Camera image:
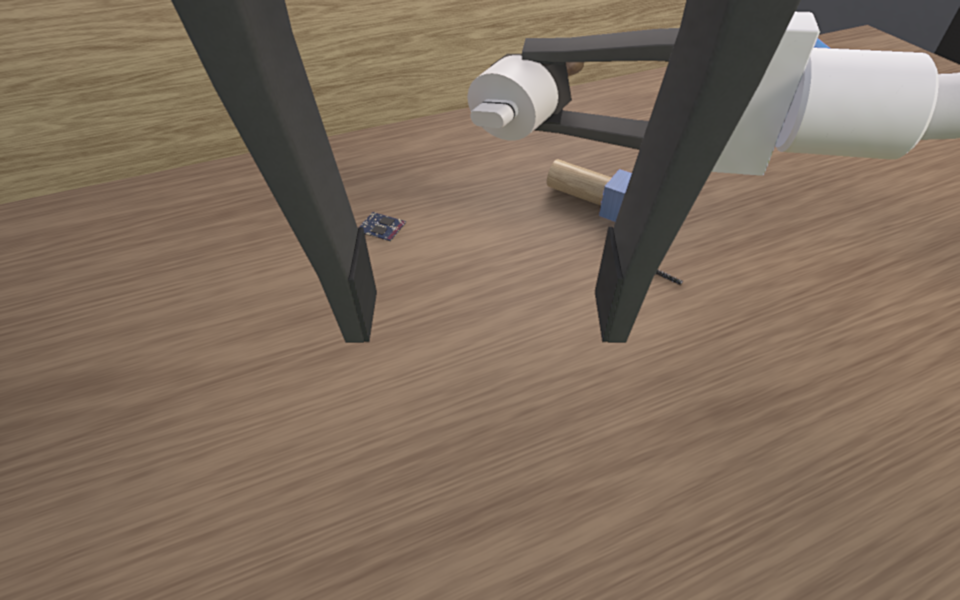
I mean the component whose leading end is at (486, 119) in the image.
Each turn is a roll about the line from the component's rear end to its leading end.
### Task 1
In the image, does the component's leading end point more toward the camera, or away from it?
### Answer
Toward
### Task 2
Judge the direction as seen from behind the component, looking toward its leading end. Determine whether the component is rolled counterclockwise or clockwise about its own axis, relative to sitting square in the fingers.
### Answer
Clockwise
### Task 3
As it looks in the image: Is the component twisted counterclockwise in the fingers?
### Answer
Yes
